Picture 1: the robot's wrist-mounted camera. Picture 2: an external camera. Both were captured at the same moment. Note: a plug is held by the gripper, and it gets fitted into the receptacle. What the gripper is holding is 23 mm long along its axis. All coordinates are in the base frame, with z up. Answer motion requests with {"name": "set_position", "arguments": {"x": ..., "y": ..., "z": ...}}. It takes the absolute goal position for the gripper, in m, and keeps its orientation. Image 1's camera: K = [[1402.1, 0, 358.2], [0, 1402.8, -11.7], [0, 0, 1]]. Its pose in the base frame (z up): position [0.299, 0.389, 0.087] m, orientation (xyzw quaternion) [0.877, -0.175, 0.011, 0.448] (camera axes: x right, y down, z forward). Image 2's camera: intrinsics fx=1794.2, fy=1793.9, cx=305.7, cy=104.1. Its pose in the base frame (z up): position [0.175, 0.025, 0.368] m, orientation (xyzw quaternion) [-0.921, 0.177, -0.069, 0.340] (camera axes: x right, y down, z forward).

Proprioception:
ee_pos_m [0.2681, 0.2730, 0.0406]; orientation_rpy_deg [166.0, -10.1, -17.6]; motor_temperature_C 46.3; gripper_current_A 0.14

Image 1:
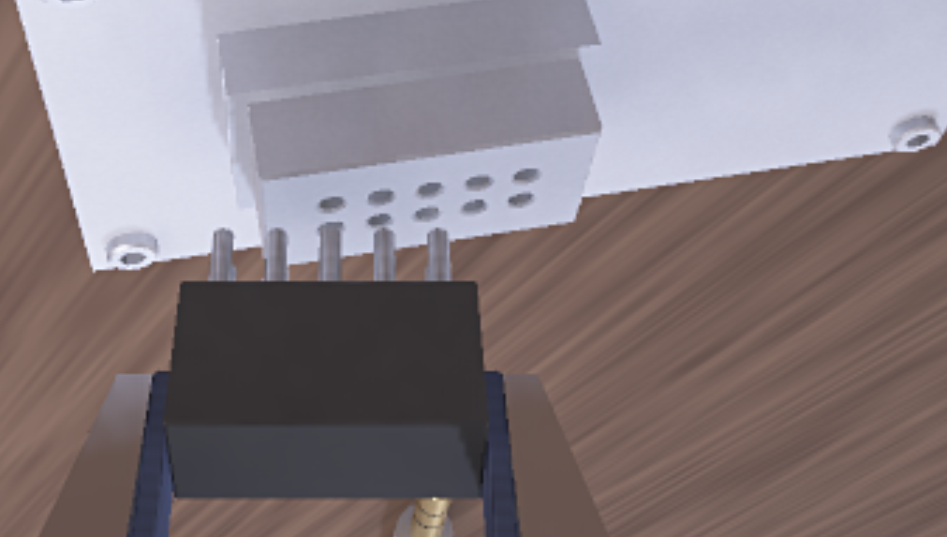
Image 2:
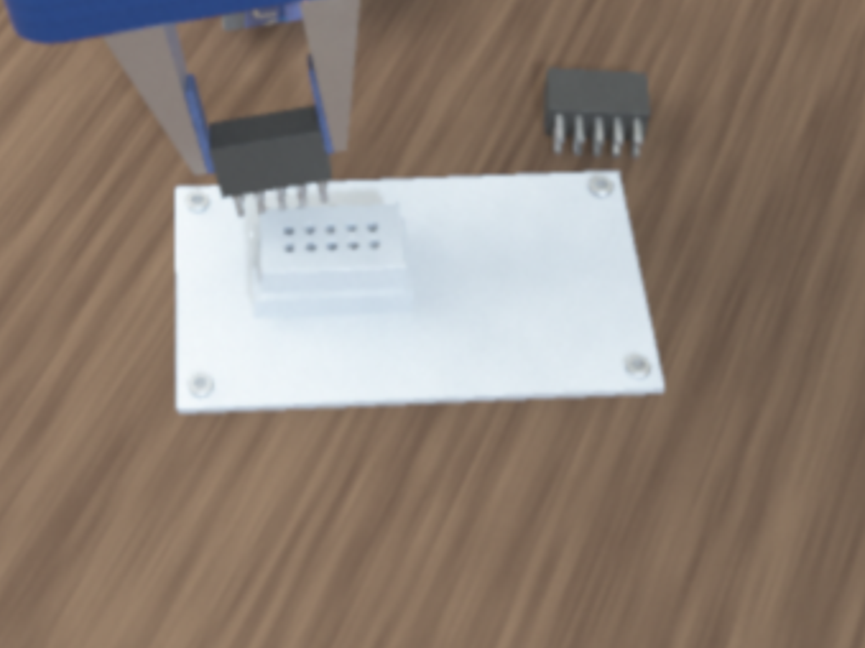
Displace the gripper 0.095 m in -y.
{"name": "set_position", "arguments": {"x": 0.2681, "y": 0.1780, "z": 0.0406}}

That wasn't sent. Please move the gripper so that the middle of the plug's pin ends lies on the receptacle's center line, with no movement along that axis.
{"name": "set_position", "arguments": {"x": 0.2769, "y": 0.2637, "z": 0.0406}}
